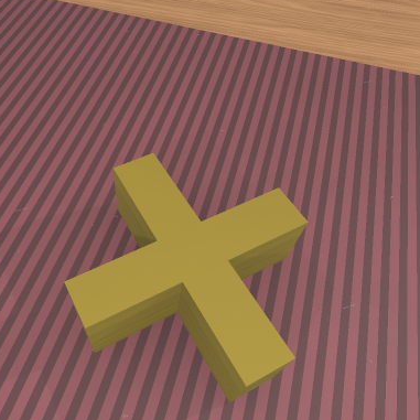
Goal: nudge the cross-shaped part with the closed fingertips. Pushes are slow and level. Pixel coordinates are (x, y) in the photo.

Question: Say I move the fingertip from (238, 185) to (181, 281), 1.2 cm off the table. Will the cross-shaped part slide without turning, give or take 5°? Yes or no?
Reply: Yes
